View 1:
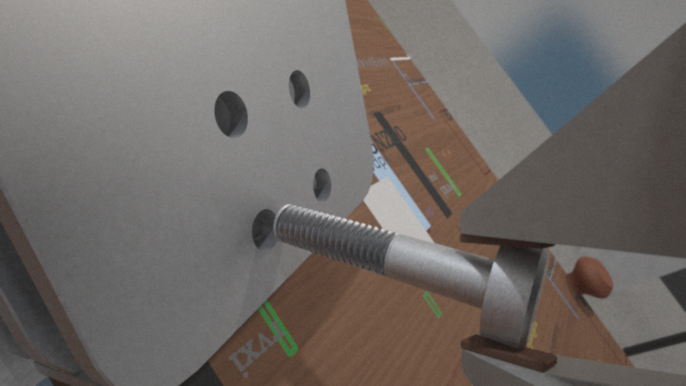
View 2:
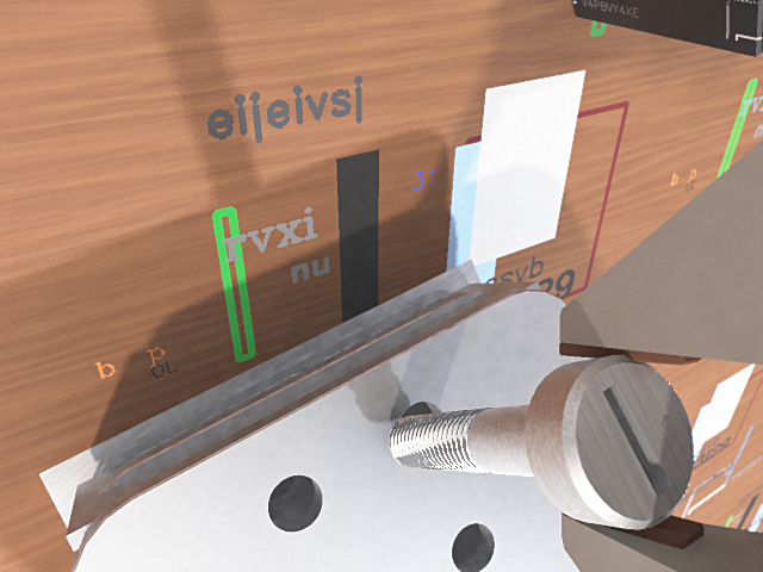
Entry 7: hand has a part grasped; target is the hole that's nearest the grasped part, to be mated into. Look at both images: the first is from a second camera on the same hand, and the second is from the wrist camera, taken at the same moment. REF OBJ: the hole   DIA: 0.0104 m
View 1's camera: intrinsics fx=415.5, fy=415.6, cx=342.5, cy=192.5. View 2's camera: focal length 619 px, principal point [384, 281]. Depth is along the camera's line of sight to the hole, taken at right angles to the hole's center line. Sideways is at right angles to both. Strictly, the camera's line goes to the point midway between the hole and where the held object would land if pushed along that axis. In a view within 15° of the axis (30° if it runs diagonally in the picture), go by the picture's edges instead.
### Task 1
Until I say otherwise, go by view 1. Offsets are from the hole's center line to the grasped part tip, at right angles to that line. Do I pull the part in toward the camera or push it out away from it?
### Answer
Pull it in toward the camera, 3.8 mm.
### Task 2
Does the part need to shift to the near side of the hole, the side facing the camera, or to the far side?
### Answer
near
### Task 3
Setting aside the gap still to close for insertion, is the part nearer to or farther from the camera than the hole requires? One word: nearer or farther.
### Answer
farther
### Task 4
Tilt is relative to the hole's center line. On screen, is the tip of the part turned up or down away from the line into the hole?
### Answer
up
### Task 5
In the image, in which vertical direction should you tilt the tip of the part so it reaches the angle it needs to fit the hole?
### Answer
Down
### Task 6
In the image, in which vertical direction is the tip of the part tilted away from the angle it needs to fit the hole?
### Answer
Up
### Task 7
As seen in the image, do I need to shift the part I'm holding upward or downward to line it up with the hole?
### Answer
downward
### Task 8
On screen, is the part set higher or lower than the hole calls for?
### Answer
higher
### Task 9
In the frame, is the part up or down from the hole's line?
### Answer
It's up from the line in the frame.
